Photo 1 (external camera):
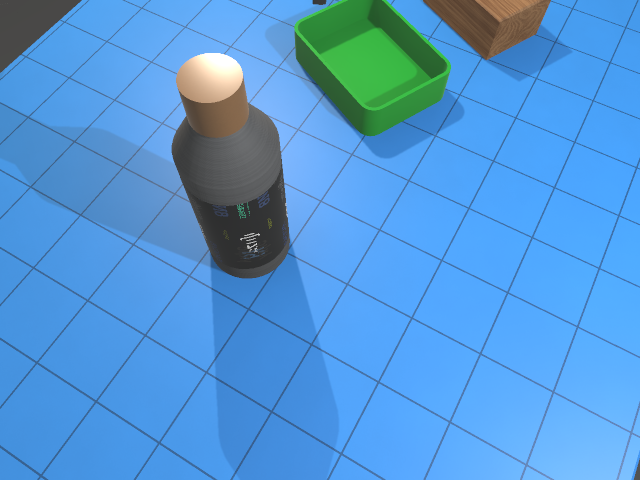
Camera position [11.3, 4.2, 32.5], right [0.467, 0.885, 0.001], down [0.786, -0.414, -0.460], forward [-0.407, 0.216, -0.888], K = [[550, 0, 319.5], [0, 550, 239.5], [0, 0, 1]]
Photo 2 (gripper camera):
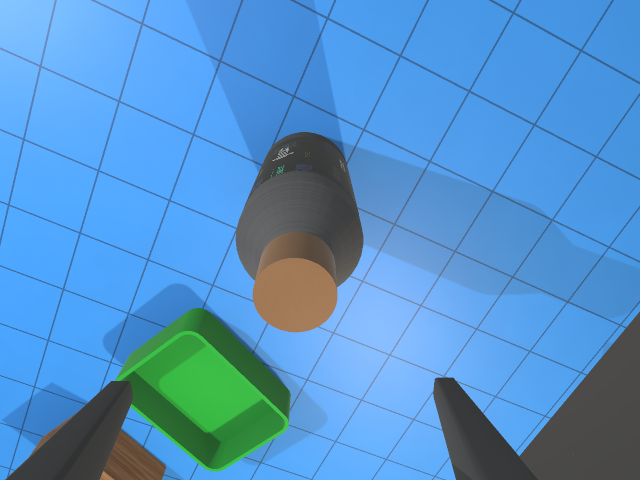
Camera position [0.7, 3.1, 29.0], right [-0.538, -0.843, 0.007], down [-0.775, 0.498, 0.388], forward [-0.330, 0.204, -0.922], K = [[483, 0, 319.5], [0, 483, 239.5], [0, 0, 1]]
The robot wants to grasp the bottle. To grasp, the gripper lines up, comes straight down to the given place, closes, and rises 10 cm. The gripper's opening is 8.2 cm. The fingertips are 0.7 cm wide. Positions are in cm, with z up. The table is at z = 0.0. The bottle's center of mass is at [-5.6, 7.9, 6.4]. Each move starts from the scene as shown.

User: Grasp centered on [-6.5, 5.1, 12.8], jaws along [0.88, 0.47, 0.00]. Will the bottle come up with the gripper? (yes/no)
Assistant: no

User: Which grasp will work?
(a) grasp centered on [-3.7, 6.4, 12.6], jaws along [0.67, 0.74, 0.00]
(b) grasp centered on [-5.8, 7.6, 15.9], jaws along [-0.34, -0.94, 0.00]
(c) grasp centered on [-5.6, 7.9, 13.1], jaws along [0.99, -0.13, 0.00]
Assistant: (c)

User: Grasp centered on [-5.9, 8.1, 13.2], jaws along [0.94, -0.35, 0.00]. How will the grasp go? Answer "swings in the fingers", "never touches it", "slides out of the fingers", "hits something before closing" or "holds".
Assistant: holds
